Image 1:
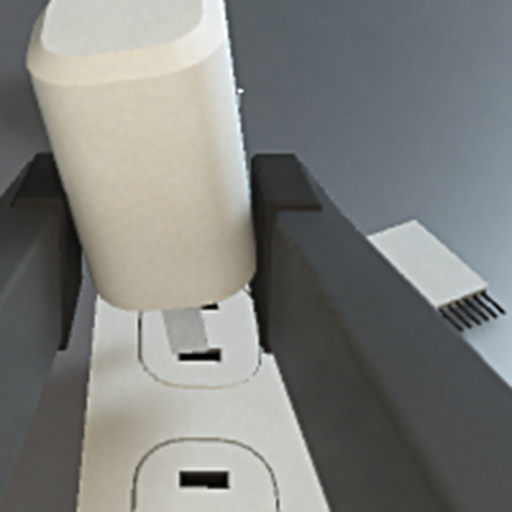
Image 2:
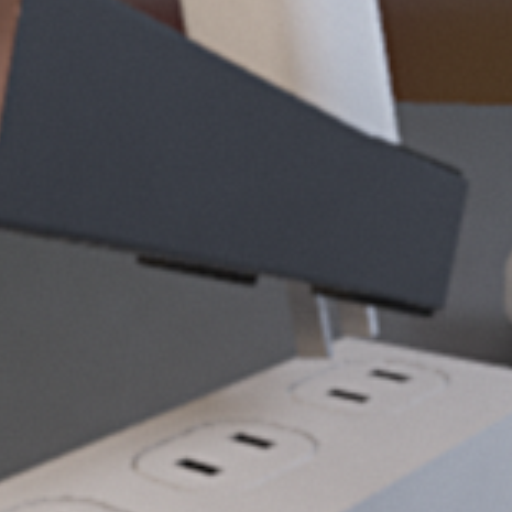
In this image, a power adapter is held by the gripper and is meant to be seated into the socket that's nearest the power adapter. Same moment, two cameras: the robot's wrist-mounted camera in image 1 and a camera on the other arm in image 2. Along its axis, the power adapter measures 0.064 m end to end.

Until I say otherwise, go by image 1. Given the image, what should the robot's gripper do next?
Swing the power adapter's tail end 9° to the right and 3° away from the viewer, pivoting on its leading end. Move the power adapter 1.7 mm to the right and 6.0 mm away from the viewer. Then push it straight in.
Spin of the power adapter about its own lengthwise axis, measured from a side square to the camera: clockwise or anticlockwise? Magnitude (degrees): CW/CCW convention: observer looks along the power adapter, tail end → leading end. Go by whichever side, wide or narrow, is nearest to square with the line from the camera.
8° clockwise
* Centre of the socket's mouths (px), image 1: (198, 328)
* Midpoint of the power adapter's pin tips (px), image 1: (189, 321)
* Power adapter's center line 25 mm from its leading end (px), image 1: (167, 219)
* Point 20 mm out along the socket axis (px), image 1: (201, 248)
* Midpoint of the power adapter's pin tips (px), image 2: (339, 347)
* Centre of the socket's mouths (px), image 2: (369, 385)
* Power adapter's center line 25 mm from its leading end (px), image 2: (313, 202)
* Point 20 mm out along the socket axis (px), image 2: (369, 273)
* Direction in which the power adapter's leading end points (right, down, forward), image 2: [0.20, 0.95, 0.25]
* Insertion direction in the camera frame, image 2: [0.05, 0.95, 0.32]
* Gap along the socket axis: 8.0 mm
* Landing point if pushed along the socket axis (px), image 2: (339, 392)
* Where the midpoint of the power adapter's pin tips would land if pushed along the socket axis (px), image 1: (188, 352)
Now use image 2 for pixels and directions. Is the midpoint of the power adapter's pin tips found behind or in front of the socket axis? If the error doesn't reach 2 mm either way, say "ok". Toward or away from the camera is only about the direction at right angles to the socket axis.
In front
